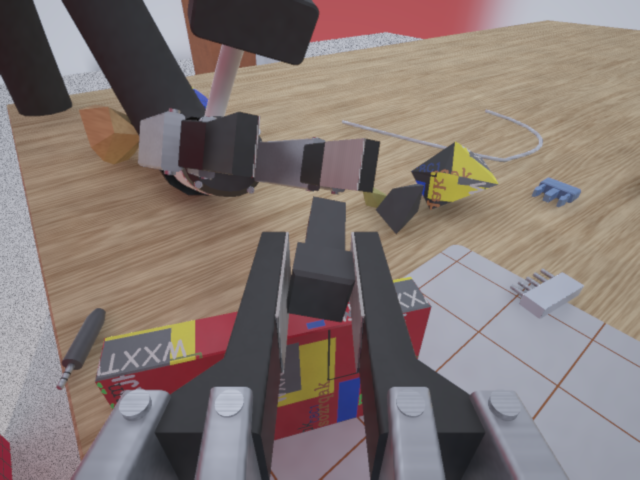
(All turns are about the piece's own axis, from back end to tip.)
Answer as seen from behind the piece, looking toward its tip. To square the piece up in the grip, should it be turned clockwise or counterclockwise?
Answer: Counterclockwise
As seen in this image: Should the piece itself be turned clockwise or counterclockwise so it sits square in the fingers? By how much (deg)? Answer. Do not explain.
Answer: Counterclockwise, 10°
